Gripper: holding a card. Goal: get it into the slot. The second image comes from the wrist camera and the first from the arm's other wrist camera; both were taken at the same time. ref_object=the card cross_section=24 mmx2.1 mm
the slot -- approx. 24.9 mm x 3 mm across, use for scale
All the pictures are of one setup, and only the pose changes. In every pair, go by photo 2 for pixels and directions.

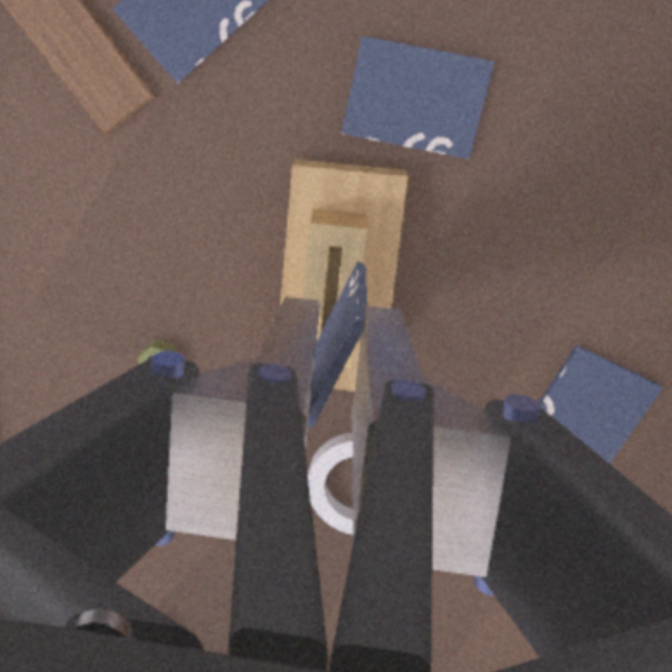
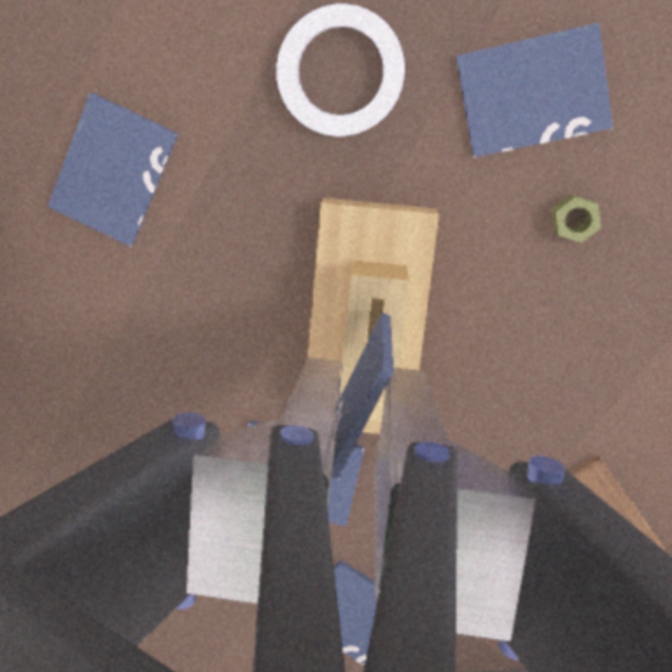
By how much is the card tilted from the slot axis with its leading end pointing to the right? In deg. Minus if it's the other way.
0
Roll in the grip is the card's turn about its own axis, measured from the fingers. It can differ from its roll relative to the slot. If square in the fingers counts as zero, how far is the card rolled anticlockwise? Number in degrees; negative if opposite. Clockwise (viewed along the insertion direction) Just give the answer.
-19
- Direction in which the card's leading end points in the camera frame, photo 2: [0.12, -0.24, 0.96]
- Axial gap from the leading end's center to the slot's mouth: 6 mm

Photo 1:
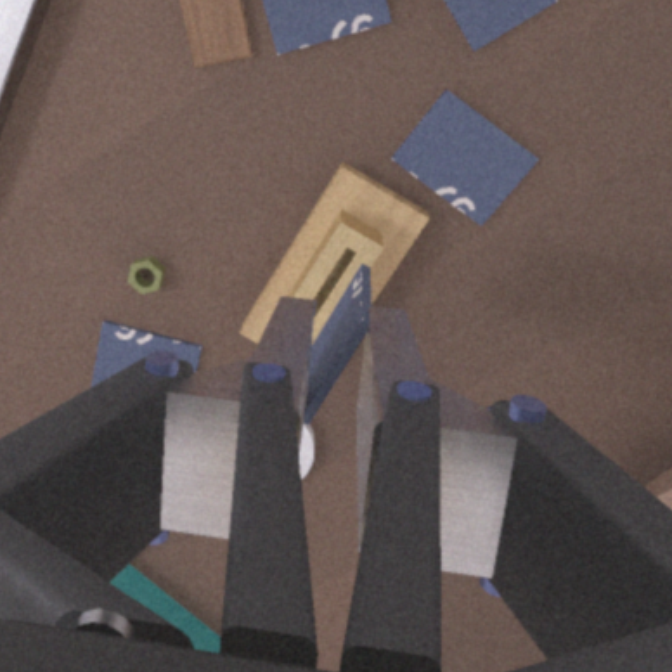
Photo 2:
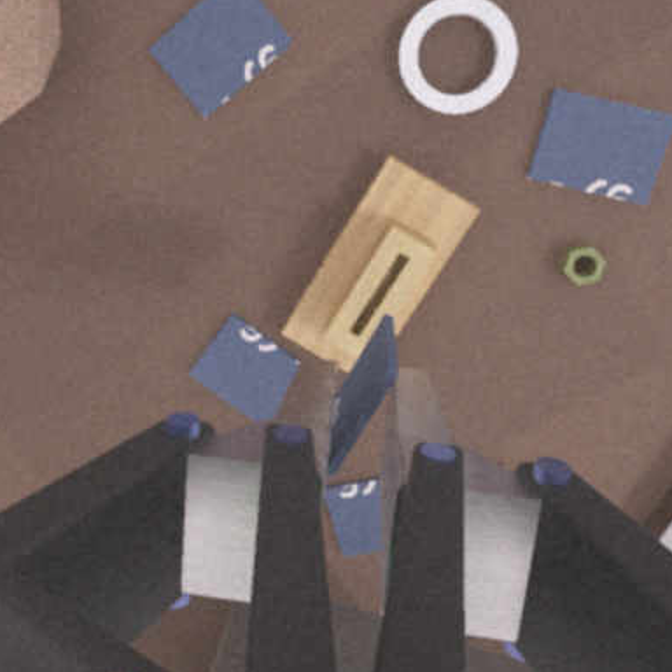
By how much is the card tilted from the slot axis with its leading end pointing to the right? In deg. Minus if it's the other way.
0
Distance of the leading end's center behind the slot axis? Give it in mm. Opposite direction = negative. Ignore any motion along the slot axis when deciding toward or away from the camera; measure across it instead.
+6
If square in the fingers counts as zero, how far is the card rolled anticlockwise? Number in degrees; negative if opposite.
-24
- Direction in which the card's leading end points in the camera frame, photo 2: [0.11, -0.24, 0.96]
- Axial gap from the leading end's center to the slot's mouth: 29 mm
